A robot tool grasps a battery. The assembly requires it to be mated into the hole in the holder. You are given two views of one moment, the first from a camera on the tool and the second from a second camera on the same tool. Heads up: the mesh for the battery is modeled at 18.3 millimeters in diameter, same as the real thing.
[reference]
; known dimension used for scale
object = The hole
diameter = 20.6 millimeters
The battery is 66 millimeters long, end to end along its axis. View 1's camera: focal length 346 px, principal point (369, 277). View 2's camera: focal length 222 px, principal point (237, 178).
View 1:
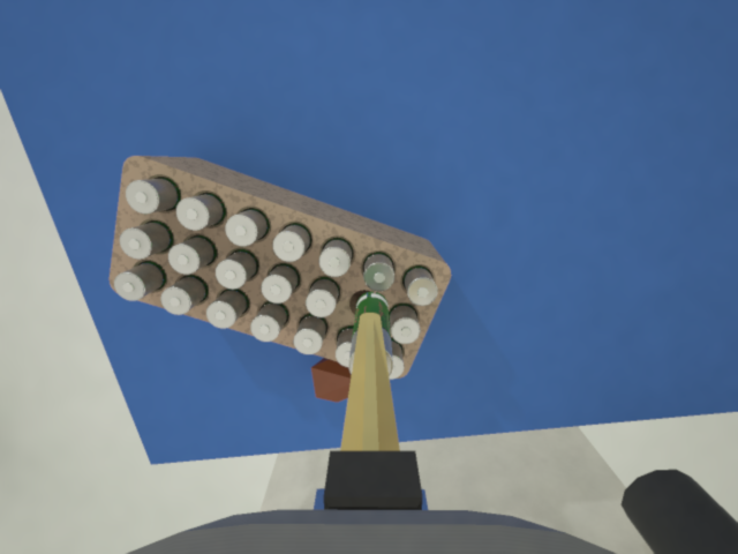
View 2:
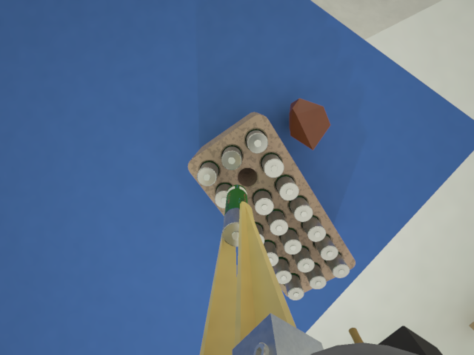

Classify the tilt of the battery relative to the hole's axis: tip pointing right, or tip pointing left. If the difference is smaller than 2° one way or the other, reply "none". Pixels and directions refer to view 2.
none
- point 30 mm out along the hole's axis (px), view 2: (249, 188)
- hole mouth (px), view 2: (247, 177)
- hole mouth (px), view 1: (364, 304)
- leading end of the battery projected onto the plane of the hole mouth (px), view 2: (236, 183)
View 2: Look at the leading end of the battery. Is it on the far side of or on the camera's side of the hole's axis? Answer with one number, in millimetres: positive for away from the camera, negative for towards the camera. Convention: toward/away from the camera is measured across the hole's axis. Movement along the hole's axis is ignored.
5.2
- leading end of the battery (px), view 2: (236, 193)
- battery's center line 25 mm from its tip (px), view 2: (236, 206)
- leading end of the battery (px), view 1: (372, 306)
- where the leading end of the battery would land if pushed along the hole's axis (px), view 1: (372, 289)
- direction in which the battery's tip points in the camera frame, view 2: [0.00, -0.34, 0.94]
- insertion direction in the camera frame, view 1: [0.00, -0.31, 0.95]
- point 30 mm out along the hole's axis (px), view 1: (363, 324)
